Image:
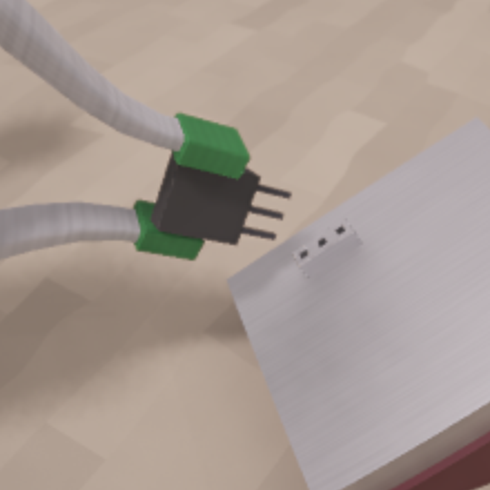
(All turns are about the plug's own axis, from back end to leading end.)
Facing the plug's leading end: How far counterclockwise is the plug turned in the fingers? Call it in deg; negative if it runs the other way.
-19.1
